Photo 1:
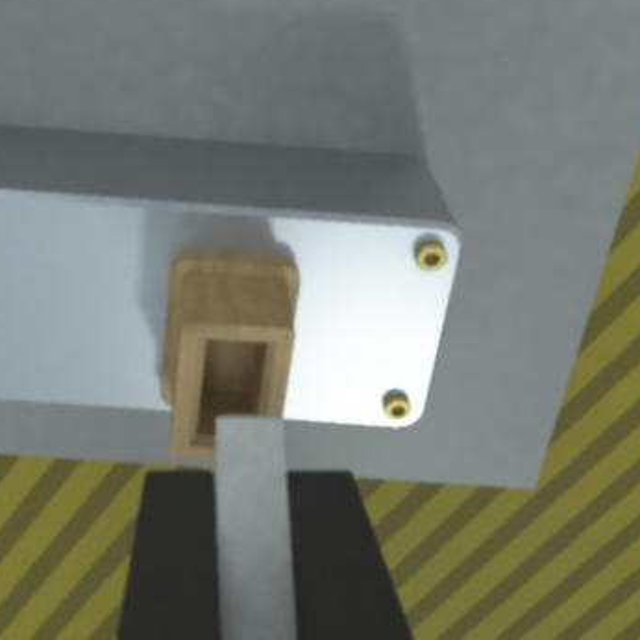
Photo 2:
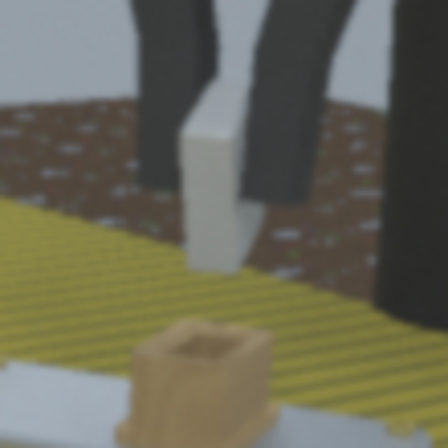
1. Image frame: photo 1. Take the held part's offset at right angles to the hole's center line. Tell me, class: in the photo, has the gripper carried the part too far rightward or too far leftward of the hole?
It has carried it too far rightward.
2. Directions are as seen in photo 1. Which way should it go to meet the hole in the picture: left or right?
Left
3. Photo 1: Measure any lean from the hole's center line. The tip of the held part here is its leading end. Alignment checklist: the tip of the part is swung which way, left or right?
right
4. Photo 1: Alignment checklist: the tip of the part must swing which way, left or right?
left
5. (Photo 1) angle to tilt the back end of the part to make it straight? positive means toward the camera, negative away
+20°
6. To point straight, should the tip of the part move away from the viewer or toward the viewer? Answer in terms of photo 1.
away
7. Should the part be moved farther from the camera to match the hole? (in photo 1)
Yes
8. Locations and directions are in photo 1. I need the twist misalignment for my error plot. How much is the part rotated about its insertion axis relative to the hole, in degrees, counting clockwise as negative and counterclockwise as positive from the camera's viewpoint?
4°
